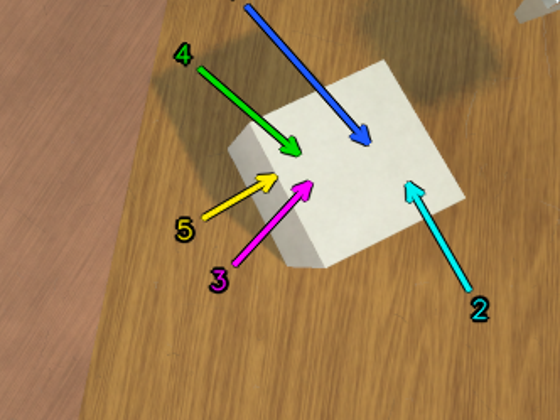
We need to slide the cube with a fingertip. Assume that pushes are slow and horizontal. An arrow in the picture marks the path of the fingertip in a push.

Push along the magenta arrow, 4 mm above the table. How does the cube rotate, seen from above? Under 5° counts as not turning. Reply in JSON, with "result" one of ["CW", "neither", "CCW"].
{"result": "neither"}
